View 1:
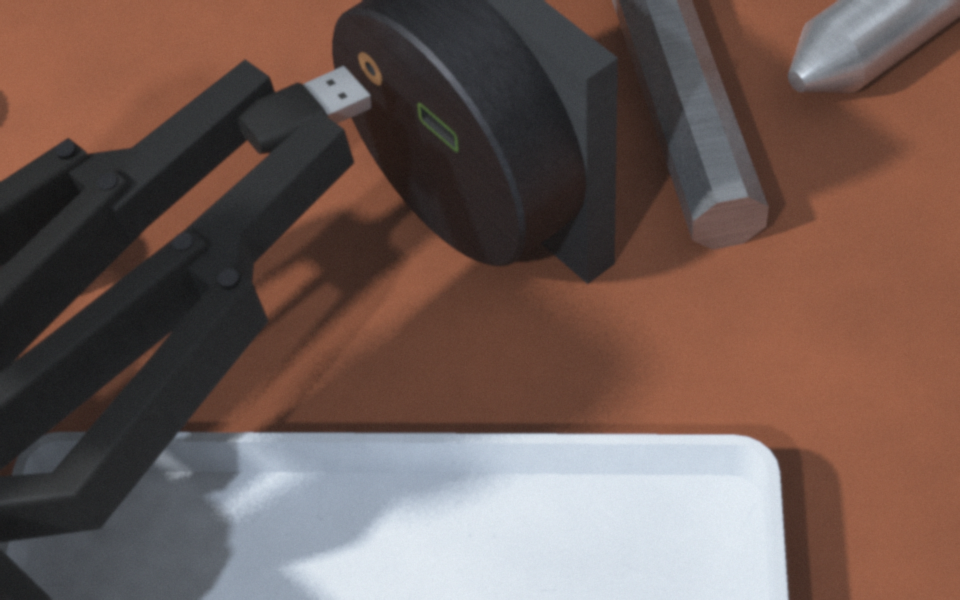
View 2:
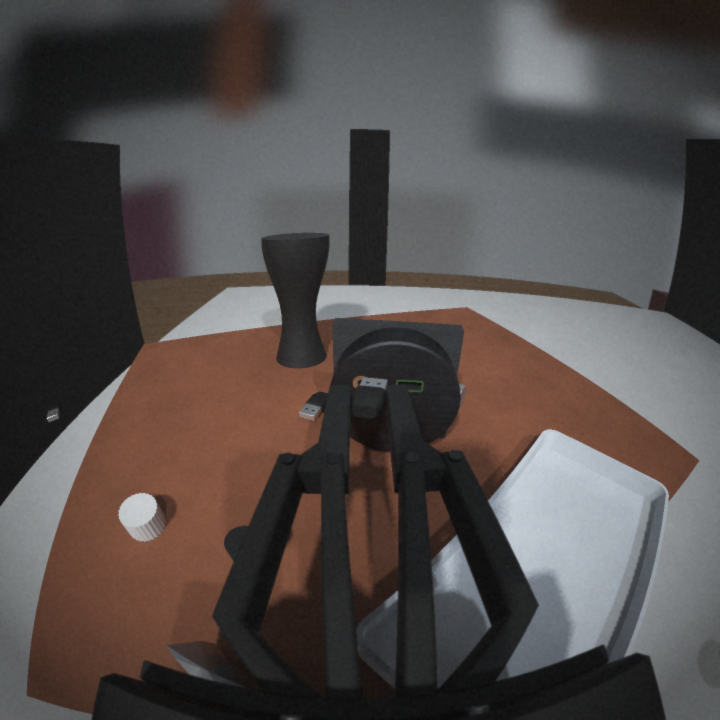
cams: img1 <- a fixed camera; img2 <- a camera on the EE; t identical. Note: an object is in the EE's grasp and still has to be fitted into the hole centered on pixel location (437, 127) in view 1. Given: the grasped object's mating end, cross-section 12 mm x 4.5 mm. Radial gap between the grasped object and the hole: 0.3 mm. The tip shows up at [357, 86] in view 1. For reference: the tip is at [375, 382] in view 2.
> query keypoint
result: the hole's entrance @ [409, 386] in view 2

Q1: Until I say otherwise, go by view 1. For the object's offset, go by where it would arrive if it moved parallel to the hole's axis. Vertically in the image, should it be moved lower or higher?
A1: Lower
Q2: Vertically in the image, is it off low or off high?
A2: High
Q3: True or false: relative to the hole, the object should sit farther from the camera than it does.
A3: False
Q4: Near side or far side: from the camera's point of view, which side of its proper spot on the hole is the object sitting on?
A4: Far side
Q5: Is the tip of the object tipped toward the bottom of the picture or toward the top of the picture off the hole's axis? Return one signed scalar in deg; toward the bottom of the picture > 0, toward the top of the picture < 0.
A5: 8.3
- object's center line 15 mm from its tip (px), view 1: [302, 111]
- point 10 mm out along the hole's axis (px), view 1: [405, 149]
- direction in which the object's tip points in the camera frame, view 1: [0.83, -0.43, 0.36]
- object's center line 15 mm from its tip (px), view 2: [369, 396]
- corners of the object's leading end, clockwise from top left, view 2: [363, 377], [387, 379], [387, 387], [363, 385]
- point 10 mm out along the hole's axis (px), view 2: [410, 396]
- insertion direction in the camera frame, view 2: [0.09, -0.45, 0.89]
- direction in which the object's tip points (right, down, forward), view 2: [0.20, -0.36, 0.91]
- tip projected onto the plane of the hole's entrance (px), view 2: [376, 373]
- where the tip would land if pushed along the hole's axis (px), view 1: [387, 67]
